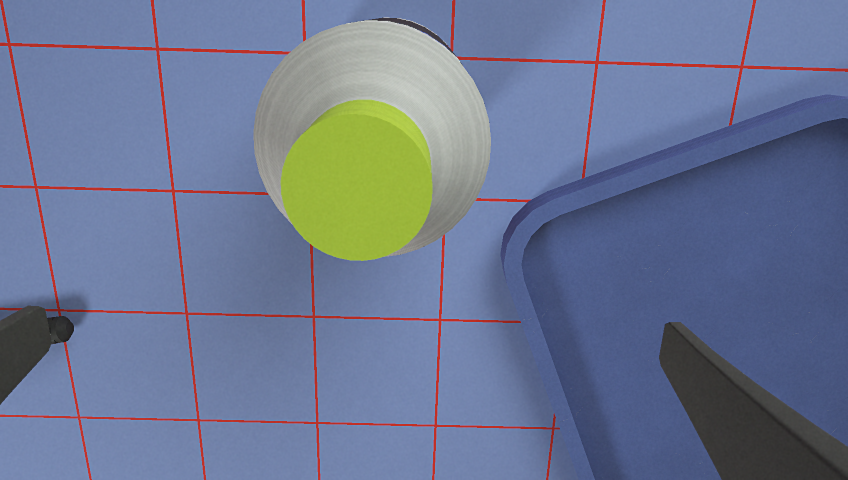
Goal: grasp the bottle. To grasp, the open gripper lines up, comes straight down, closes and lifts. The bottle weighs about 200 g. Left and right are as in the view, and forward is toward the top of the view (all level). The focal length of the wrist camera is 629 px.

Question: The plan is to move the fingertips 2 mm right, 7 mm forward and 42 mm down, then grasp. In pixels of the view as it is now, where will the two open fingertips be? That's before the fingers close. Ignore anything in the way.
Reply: (149, 214) and (610, 227)

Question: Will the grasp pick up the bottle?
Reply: No.

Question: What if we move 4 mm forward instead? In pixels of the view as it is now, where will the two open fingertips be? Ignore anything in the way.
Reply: (44, 306) and (664, 322)

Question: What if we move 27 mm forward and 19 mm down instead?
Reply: (75, 152) and (644, 168)

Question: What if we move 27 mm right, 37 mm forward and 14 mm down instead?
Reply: (202, 103) and (811, 121)
